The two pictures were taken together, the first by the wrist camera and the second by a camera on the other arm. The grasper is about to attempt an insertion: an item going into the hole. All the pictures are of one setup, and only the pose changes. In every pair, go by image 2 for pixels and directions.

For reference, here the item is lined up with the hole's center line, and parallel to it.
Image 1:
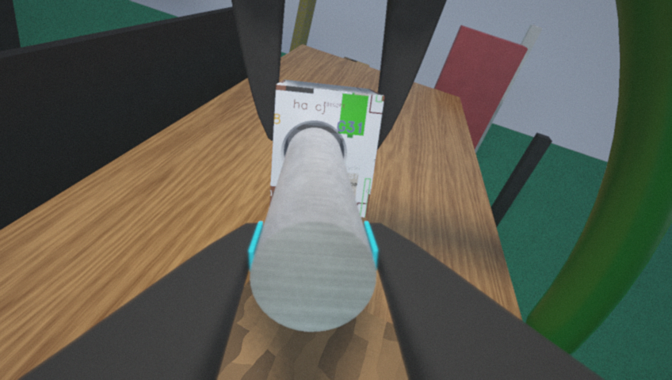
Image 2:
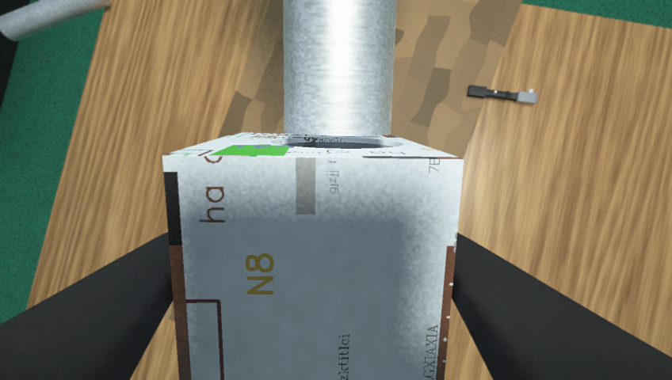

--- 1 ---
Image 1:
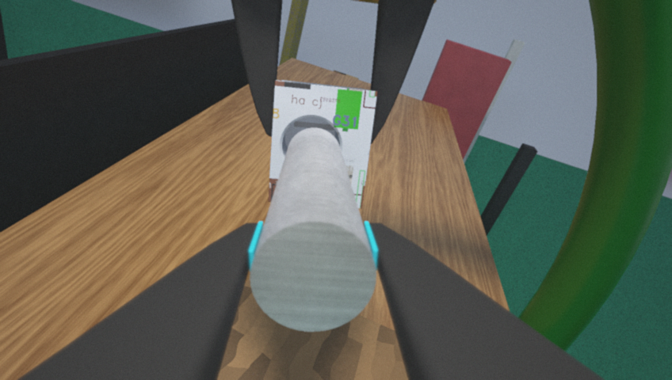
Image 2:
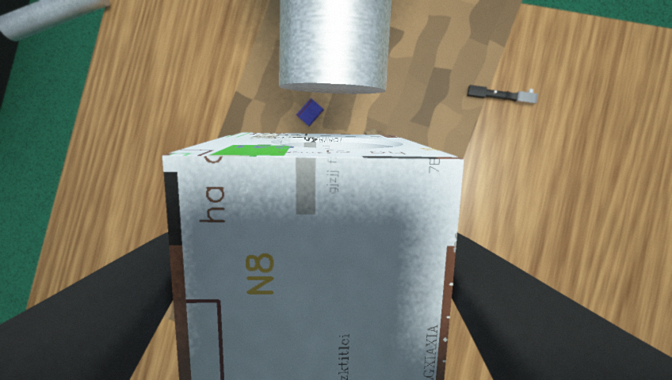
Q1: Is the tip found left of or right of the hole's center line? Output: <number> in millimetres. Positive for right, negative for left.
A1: -1.5
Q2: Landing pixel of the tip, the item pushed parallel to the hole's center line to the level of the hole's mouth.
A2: (331, 141)

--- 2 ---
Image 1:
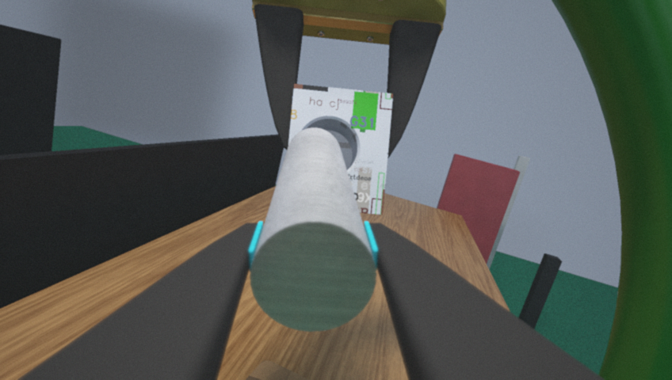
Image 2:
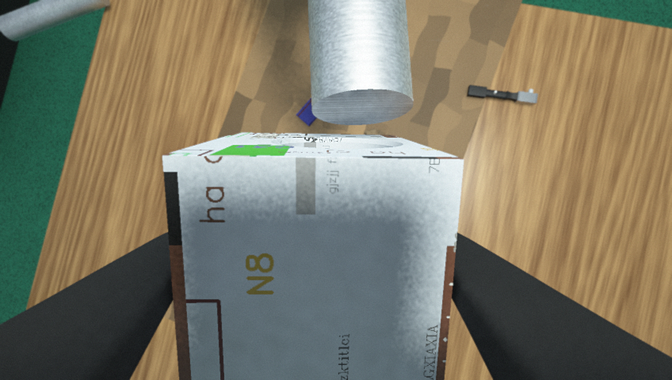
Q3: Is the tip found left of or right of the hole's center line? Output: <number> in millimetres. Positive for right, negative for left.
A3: +6.5
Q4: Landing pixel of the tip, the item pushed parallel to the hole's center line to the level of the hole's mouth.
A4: (361, 140)

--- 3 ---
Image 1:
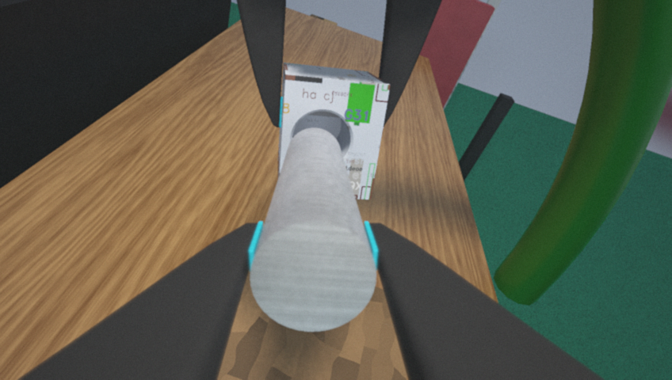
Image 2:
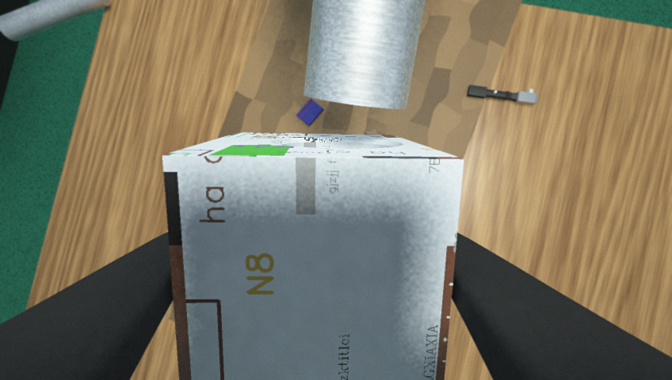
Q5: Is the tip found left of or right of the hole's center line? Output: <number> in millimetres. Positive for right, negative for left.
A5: +4.4
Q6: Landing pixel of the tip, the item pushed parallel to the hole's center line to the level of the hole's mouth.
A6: (353, 141)

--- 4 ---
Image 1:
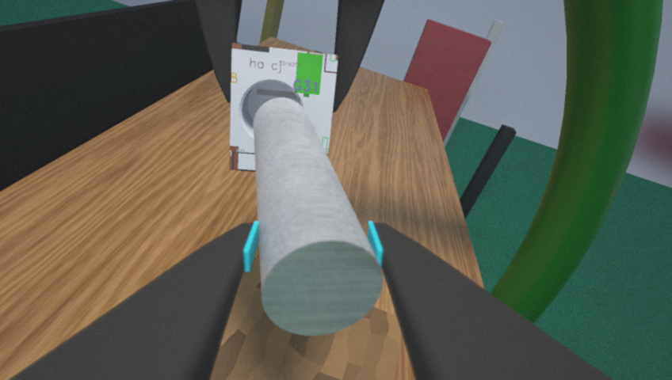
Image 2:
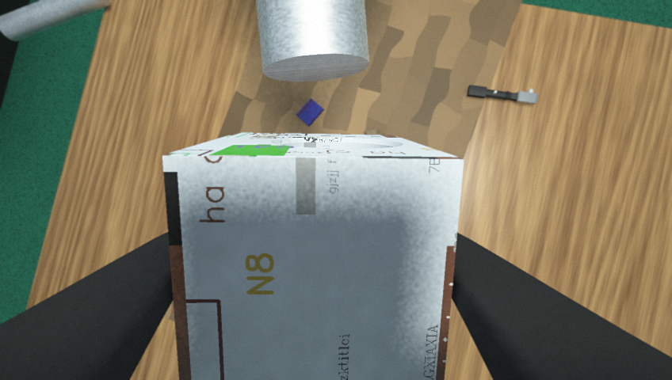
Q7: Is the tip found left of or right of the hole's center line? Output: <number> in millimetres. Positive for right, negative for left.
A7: -5.6
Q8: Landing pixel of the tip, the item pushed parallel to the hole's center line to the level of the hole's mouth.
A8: (315, 140)

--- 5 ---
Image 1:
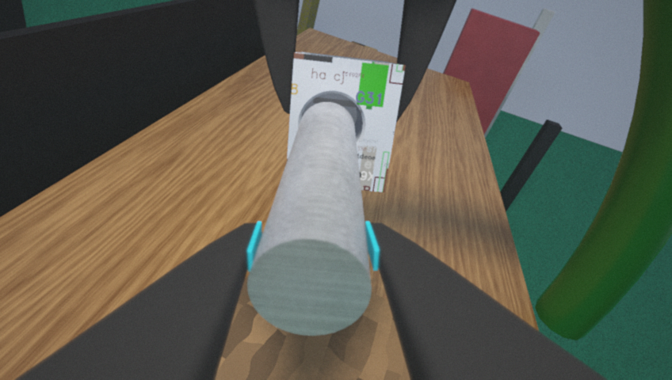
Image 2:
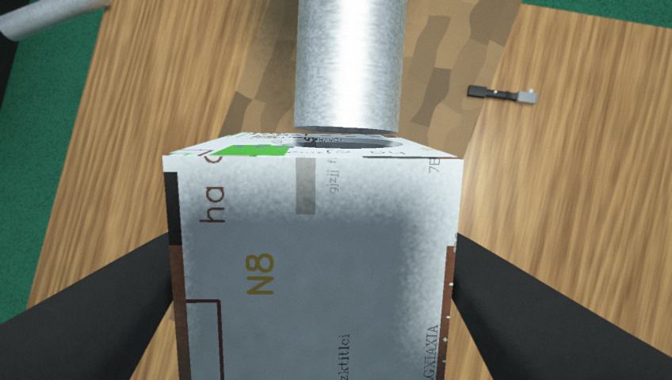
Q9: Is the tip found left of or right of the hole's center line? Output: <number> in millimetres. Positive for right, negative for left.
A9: +2.2
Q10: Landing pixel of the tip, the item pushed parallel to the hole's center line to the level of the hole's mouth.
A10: (345, 141)
